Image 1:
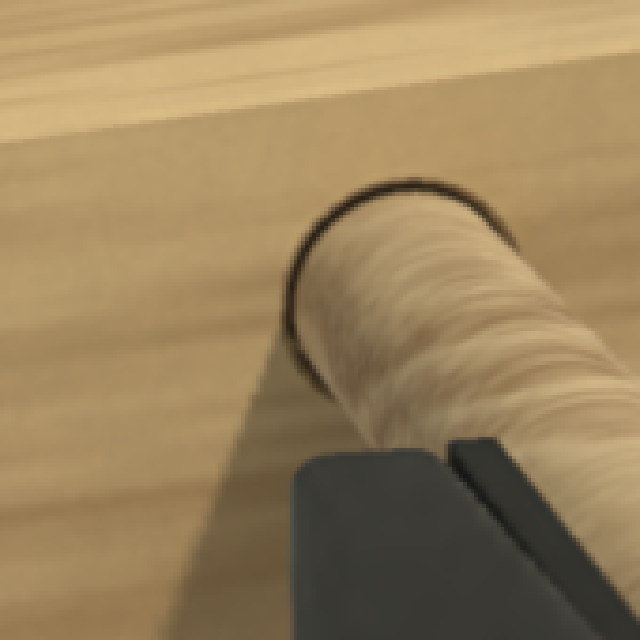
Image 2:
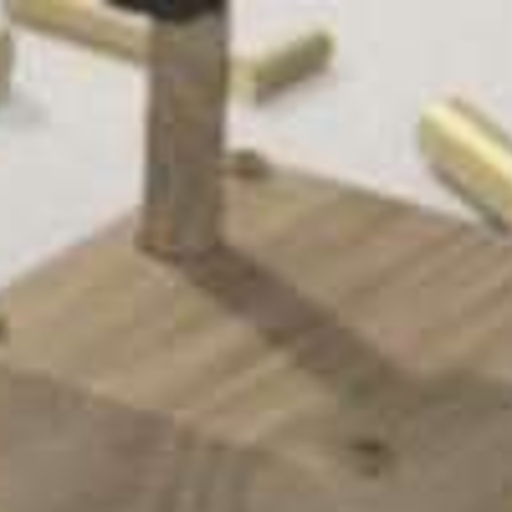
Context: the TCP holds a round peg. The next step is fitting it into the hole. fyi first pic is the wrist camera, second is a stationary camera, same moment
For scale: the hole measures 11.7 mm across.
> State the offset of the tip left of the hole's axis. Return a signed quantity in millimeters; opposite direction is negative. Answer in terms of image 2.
0.0
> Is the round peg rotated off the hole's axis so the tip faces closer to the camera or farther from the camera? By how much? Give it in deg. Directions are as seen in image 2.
0°
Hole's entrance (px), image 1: (401, 298)
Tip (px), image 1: (403, 299)
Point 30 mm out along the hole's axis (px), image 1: (580, 512)
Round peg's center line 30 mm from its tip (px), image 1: (582, 515)
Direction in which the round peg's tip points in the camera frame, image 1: [-0.06, -0.40, 0.92]
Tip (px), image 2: (181, 239)
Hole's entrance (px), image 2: (181, 240)
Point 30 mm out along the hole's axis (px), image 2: (189, 24)
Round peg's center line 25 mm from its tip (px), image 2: (188, 60)
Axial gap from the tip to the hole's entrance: 0.2 mm
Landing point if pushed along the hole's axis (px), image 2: (181, 240)
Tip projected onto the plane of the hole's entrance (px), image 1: (402, 298)
